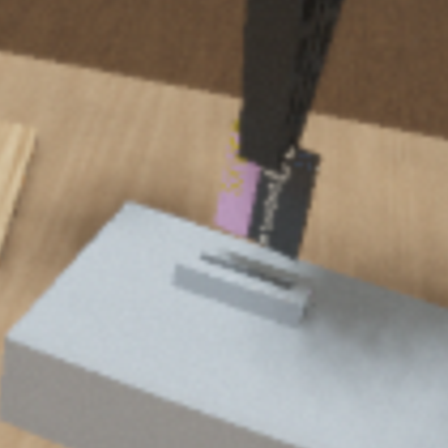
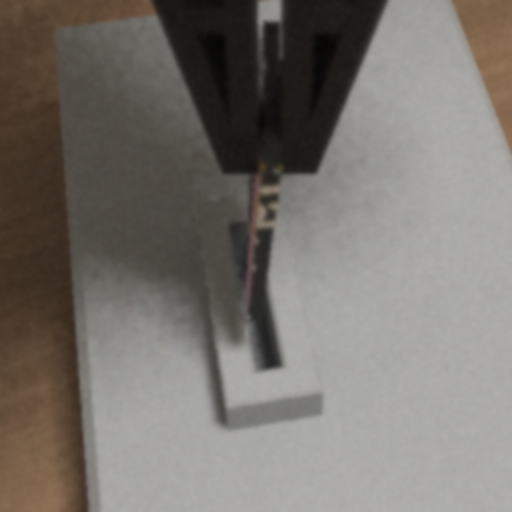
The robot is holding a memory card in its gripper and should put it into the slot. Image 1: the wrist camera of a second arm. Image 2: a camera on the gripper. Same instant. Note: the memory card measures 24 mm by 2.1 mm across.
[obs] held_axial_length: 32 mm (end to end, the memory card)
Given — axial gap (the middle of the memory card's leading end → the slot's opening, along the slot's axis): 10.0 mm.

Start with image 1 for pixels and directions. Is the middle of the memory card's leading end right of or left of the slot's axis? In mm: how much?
right, 0.5 mm
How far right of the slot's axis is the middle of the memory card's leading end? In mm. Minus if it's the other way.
0.5
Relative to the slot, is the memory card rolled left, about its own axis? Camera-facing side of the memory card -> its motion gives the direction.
yes
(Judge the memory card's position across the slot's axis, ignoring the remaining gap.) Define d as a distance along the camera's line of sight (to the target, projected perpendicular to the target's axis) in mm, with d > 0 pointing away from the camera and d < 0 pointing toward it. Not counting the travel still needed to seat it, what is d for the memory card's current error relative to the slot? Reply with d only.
-0.7
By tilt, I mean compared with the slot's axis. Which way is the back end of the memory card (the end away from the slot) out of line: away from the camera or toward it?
Toward it
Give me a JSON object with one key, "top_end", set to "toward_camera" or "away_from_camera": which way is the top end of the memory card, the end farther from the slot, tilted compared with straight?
{"top_end": "toward_camera"}
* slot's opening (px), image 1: (247, 270)
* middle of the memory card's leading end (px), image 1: (256, 241)
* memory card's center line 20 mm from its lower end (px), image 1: (269, 178)
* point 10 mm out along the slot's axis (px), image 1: (254, 239)
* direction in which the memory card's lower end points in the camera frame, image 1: [-0.12, 0.83, 0.54]
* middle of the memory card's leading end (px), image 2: (255, 248)
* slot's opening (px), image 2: (254, 289)
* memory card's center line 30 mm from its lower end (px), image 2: (270, 102)
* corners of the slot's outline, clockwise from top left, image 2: (228, 221), (253, 217), (282, 365), (255, 369)
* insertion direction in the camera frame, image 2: [0.02, 0.58, 0.81]
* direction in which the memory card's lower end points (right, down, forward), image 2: [-0.07, 0.60, 0.79]
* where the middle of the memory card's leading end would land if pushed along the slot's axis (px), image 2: (257, 285)
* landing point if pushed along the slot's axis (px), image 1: (249, 272)
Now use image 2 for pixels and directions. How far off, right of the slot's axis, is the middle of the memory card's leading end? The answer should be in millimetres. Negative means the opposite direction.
0.5
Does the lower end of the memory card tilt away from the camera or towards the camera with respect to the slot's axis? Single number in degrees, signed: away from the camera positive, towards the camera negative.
-1
